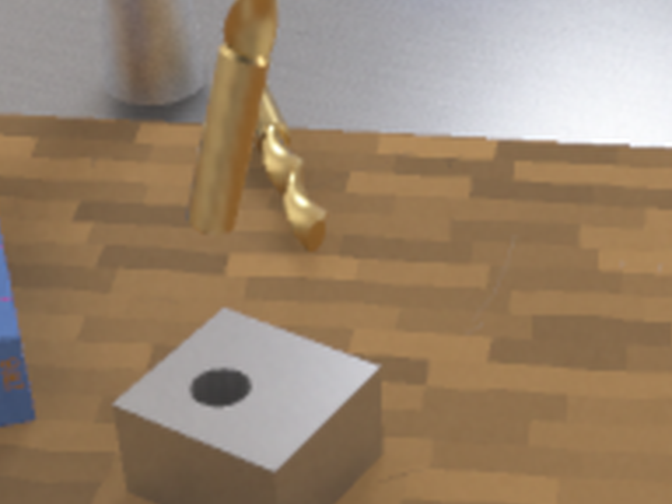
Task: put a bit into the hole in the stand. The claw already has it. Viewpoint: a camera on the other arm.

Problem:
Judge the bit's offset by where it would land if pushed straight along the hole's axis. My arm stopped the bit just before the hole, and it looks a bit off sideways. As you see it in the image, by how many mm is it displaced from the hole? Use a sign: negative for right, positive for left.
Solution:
-1.1 mm

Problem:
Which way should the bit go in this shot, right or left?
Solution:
It should go left.

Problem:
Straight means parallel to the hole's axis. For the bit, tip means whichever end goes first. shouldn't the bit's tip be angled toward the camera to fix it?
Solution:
no

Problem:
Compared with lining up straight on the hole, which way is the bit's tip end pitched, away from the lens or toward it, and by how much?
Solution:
Toward the lens, 5°

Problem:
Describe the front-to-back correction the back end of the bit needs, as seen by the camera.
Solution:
Leaning toward the camera

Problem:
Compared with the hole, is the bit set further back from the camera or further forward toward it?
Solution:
Further back

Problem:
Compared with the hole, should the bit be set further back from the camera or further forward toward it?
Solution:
Further forward

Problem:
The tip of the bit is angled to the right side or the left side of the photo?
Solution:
It is angled to the left side.

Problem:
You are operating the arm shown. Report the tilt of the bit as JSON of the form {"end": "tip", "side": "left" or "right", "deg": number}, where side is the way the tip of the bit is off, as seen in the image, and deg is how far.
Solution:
{"end": "tip", "side": "left", "deg": 16}
